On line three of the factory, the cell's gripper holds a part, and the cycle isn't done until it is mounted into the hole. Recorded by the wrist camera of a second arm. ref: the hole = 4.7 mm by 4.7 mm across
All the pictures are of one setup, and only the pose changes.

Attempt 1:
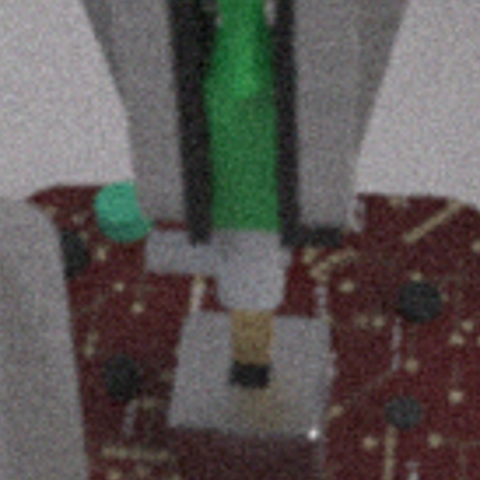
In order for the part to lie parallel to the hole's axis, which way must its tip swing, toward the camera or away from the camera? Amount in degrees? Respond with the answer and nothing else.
Away, 3°
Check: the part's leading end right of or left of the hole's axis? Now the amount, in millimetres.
Right, 0.6 mm
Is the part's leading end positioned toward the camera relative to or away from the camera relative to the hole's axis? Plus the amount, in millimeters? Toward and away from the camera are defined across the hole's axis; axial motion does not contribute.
Away, 1.0 mm
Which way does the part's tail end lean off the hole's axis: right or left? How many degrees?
Right, 3°
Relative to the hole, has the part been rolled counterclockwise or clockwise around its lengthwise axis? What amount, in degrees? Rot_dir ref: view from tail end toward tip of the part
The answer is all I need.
0°
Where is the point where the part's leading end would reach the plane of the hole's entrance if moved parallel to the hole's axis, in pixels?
[254, 362]
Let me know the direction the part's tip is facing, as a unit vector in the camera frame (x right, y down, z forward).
[0.14, 0.66, 0.73]

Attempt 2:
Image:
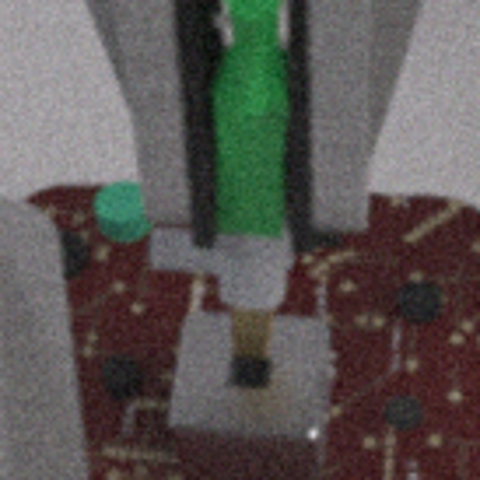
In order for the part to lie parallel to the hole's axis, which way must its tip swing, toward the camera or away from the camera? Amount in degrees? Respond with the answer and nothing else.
Toward, 1°
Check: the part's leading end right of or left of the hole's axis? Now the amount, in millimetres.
Right, 0.6 mm
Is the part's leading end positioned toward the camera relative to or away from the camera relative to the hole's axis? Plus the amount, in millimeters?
Away, 2.4 mm
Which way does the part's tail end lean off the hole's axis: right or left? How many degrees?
Right, 4°
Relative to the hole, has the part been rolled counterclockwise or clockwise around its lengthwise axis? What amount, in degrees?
Clockwise, 1°
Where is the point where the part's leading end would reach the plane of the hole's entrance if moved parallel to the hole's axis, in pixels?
[253, 352]
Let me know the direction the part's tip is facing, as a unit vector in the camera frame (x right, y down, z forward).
[0.13, 0.61, 0.78]

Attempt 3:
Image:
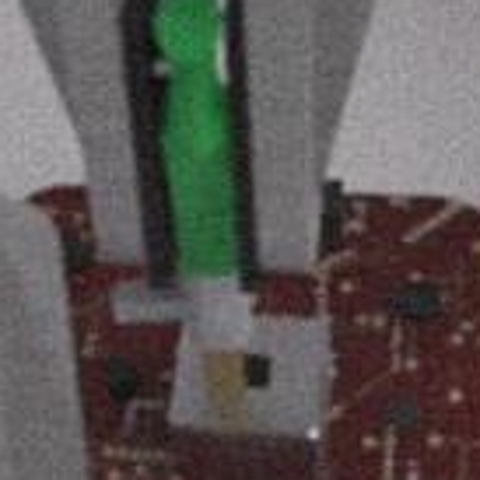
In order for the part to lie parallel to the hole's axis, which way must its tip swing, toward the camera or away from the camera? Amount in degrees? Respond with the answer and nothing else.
Away, 1°
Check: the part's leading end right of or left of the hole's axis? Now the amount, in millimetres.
Left, 2.8 mm
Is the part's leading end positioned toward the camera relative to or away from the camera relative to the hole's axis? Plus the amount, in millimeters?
Toward, 1.5 mm
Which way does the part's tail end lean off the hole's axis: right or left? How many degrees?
Right, 1°
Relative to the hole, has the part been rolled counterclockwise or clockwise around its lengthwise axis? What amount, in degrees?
Counterclockwise, 8°
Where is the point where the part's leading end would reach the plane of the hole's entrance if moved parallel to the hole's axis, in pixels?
[225, 384]
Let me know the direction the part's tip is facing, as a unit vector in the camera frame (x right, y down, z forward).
[0.17, 0.63, 0.75]

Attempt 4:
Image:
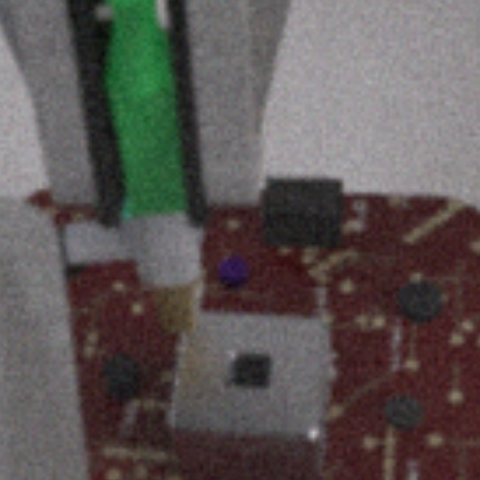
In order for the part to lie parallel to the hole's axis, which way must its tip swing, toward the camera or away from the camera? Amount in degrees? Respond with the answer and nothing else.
Toward, 1°
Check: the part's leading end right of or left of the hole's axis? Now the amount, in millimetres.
Left, 7.3 mm
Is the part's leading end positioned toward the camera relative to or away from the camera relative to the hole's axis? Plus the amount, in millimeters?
Away, 7.6 mm
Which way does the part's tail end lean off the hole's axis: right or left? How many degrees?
Right, 1°
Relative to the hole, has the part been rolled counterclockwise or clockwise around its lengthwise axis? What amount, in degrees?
Counterclockwise, 11°
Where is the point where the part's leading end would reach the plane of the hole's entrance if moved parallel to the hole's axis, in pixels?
[178, 324]
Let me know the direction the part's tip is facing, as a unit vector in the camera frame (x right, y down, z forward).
[0.17, 0.61, 0.78]

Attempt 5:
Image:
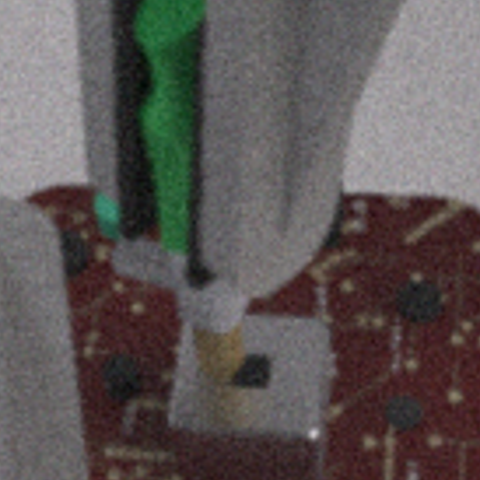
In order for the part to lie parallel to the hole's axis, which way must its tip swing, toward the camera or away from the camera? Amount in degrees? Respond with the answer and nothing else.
0°
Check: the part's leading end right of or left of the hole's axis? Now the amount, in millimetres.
Left, 3.0 mm
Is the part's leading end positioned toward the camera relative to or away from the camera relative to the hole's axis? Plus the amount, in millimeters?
Away, 1.1 mm
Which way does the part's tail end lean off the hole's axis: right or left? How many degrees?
0°
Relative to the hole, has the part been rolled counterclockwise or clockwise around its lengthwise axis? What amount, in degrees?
Clockwise, 16°
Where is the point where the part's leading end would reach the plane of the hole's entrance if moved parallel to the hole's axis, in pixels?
[221, 365]
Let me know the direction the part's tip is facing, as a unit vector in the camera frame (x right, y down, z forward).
[0.19, 0.62, 0.76]
